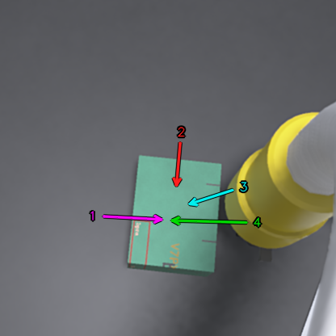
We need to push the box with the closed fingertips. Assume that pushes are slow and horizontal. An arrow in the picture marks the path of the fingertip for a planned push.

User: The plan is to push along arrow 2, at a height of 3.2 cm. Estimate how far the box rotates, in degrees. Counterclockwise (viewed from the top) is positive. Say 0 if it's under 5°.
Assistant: 0
